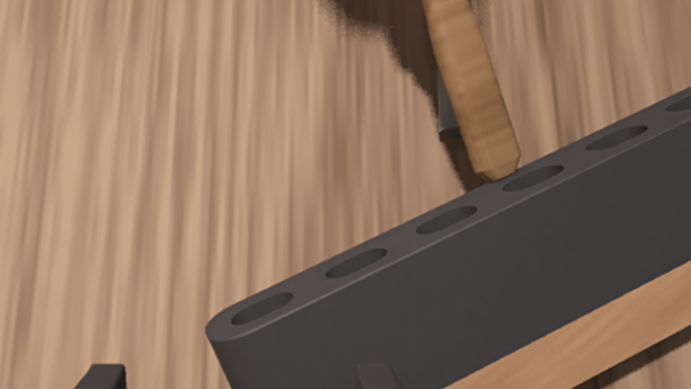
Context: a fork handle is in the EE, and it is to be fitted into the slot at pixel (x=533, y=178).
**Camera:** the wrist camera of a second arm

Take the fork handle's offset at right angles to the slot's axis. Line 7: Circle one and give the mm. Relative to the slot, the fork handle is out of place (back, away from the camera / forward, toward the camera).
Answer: Back, away from the camera, 9.3 mm
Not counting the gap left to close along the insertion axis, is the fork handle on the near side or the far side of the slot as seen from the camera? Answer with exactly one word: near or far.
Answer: far
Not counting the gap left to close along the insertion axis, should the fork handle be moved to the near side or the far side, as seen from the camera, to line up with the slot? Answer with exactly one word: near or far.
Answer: near
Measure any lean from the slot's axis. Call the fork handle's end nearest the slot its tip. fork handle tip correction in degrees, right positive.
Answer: -2
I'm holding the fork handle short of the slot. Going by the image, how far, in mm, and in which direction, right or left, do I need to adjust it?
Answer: 7.5 mm, right
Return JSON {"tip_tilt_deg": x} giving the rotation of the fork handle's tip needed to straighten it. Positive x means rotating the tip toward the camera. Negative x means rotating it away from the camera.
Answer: {"tip_tilt_deg": -5}
